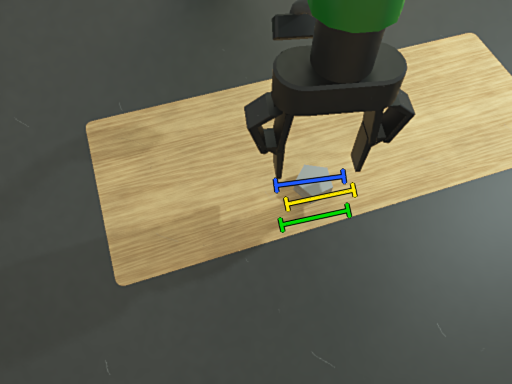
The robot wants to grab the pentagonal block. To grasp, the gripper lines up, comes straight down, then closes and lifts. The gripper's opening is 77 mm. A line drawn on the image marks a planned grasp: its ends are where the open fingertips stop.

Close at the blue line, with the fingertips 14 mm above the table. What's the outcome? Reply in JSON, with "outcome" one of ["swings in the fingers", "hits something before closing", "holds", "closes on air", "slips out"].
{"outcome": "holds"}
